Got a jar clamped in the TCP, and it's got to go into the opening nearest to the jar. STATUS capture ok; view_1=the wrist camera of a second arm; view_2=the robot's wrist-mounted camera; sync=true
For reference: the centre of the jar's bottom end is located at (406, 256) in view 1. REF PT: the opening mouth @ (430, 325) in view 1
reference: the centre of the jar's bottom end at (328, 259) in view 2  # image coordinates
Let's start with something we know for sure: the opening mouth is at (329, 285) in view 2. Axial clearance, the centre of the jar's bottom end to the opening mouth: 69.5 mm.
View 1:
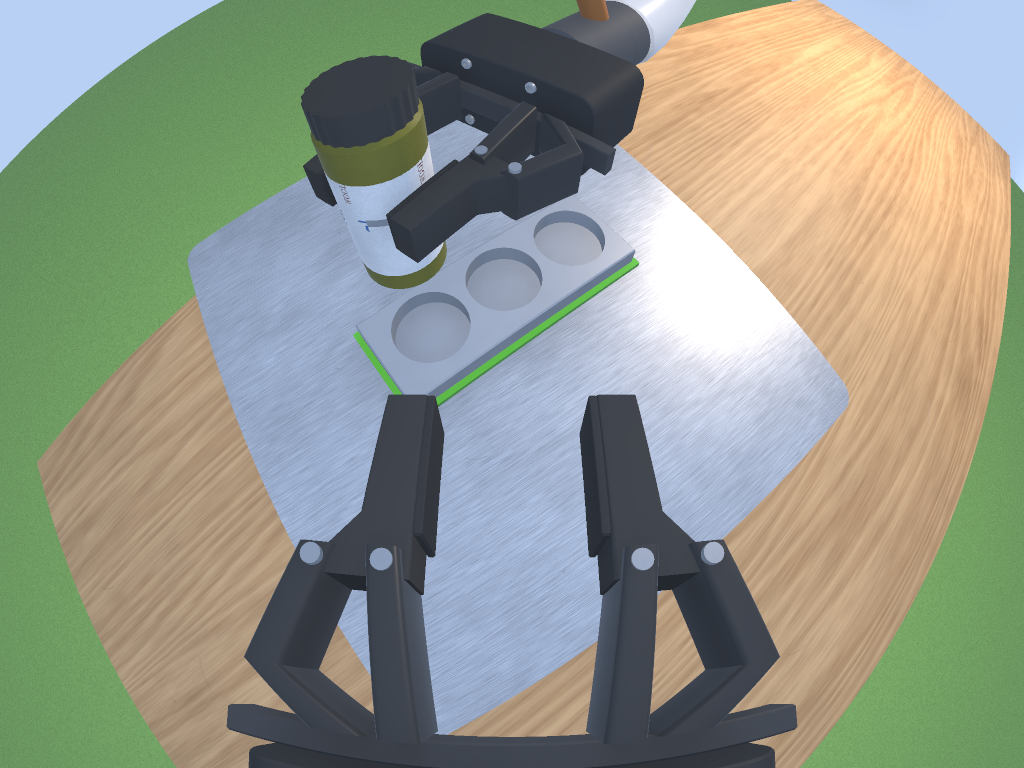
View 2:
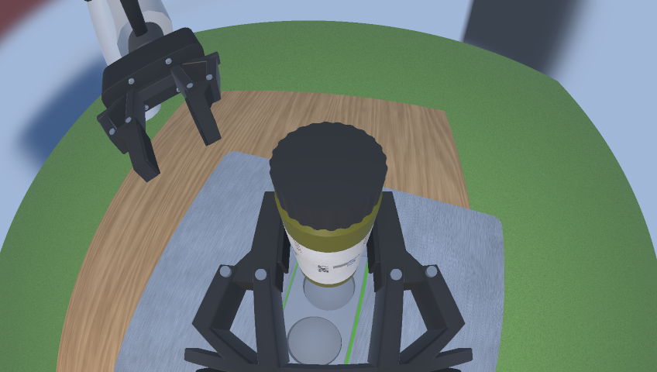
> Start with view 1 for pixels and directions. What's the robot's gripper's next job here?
It's lined up and straight, so push it straight in.
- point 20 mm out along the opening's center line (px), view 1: (425, 308)
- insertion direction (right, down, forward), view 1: [-0.01, 0.36, 0.93]
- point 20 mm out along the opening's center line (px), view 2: (329, 280)
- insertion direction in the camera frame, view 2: [0.00, 0.59, 0.81]
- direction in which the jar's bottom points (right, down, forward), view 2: [0.00, 0.59, 0.81]
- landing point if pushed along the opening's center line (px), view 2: (328, 283)
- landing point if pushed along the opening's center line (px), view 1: (428, 328)
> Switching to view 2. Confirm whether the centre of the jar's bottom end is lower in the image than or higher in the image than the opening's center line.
higher
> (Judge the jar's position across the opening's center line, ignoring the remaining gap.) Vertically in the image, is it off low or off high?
High
